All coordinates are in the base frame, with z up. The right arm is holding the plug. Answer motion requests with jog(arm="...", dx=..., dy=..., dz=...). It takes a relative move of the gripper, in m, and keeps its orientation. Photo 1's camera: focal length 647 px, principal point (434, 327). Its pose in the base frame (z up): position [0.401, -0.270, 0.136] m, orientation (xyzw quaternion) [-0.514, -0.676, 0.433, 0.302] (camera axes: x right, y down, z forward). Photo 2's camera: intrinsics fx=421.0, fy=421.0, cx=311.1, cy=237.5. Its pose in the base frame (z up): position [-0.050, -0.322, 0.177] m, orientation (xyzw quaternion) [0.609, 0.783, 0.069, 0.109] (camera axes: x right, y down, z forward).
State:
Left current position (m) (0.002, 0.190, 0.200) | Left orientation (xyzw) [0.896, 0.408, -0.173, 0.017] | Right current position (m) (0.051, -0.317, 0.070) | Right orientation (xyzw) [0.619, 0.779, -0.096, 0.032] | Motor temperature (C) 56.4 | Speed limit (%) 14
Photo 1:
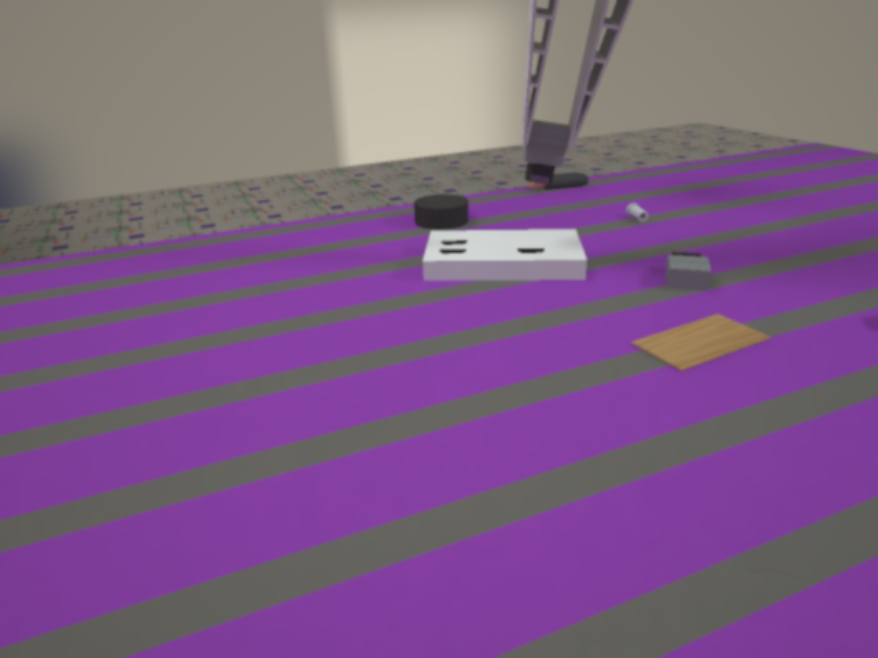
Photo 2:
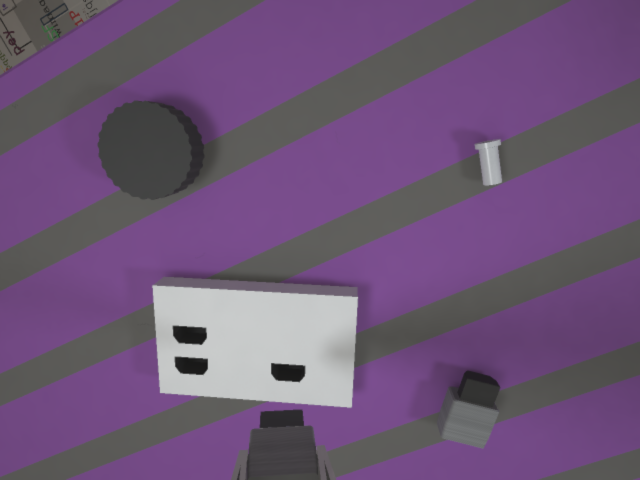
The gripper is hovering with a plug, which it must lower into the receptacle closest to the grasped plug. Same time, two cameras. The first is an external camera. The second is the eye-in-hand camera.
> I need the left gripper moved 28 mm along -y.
jog(arm="left", dx=0.000, dy=-0.028, dz=0.000)

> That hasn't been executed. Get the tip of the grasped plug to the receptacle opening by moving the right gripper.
jog(arm="right", dx=0.005, dy=-0.002, dz=-0.038)
